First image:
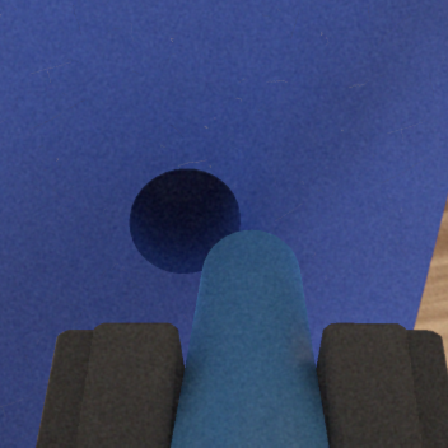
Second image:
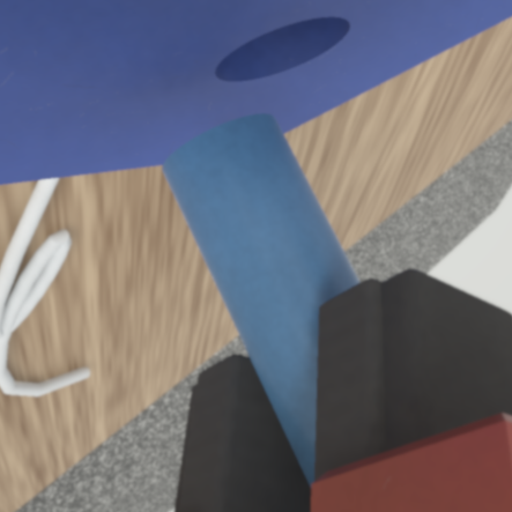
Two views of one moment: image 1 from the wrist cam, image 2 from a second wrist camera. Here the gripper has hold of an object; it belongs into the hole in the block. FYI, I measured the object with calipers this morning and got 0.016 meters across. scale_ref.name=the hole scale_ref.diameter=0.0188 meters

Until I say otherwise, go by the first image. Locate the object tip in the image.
x=251, y=276

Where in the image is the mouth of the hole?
x=185, y=221

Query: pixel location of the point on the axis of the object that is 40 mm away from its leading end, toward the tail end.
x=250, y=426

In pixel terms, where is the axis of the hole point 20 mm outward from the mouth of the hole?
x=191, y=268

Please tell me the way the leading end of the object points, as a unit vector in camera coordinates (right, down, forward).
[-0.02, -0.22, 0.98]

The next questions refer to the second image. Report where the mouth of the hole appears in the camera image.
x=283, y=51

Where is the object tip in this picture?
x=220, y=145

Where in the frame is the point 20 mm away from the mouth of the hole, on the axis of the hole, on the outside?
x=339, y=192

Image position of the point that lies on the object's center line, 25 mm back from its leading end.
x=306, y=320

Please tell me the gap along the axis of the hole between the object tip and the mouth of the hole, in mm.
8.4 mm

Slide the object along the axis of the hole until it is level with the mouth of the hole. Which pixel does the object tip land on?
x=198, y=86

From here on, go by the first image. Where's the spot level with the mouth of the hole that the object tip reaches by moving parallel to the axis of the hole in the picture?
x=244, y=256

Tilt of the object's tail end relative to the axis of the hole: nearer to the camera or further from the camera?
Nearer

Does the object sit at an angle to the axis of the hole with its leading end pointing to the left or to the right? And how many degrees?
Right, 7°

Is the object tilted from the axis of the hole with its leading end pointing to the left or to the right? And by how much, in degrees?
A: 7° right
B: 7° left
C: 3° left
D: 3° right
A

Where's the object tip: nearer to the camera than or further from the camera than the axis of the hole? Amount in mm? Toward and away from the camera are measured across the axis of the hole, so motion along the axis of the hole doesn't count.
Further, 8.8 mm

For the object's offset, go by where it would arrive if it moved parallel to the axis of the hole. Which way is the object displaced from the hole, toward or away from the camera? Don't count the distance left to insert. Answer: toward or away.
away

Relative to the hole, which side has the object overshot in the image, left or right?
Right

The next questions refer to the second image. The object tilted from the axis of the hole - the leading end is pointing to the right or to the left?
Left

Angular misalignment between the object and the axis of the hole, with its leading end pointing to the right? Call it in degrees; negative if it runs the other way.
-6
